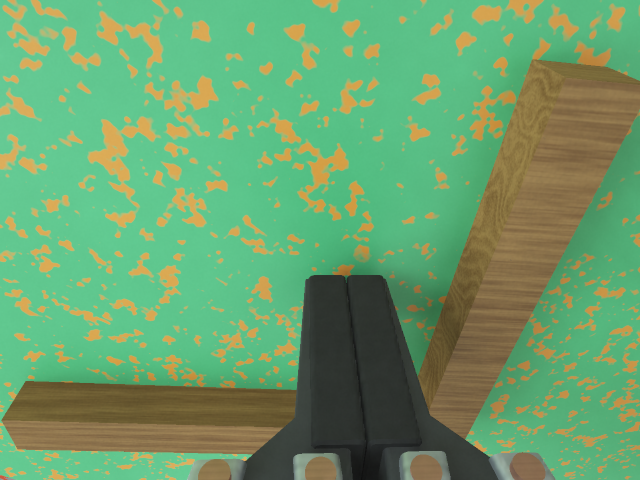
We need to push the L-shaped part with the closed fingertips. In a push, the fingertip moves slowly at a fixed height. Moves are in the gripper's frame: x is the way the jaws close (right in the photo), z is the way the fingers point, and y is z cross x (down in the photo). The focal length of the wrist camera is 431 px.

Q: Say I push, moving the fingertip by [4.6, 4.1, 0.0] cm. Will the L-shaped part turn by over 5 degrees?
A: Yes

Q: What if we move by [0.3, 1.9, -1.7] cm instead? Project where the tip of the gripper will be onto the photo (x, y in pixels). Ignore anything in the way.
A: [357, 417]

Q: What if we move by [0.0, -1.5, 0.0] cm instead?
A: [347, 261]

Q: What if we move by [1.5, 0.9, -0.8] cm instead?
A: [404, 357]
